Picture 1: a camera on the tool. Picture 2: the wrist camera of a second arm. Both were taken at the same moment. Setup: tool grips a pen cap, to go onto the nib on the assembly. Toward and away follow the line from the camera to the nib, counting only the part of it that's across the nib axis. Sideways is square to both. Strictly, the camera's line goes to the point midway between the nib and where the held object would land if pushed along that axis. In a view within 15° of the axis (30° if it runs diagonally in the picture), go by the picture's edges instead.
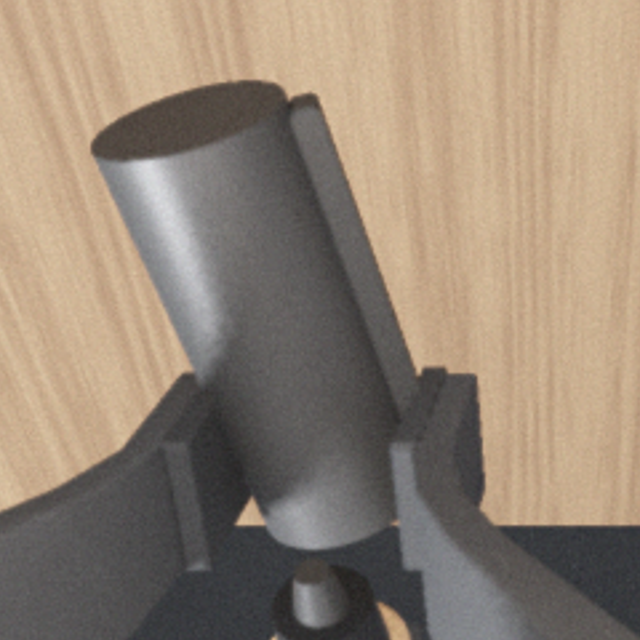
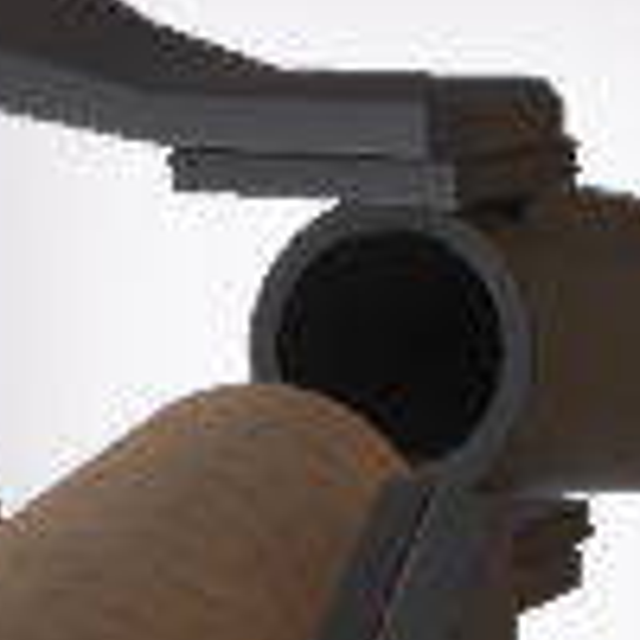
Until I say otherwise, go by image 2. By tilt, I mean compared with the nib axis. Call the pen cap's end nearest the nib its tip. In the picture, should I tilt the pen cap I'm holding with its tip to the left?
No

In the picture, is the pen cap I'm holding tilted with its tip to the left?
Yes

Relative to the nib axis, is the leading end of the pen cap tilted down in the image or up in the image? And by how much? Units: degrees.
11° up

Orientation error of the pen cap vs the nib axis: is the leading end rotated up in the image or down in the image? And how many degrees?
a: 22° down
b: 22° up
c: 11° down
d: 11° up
d

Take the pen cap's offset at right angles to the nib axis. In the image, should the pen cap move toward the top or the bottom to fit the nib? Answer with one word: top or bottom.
bottom

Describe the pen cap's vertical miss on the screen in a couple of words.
Too far up

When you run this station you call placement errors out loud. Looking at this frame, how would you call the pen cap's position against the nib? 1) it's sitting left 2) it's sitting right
2

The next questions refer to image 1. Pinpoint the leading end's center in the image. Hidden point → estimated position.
[347, 498]

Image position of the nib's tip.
[311, 572]

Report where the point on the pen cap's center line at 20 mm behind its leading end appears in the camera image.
[273, 322]

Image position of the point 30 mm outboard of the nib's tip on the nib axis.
[241, 356]

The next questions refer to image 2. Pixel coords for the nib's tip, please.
[327, 488]

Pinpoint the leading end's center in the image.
[389, 349]

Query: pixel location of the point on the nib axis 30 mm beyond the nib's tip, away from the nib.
[434, 380]

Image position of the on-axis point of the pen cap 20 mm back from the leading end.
[527, 358]

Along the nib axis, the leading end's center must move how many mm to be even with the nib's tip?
9.8 mm

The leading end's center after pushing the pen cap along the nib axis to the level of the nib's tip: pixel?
[351, 383]

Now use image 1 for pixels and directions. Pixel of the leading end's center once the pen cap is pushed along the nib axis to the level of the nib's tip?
[364, 561]
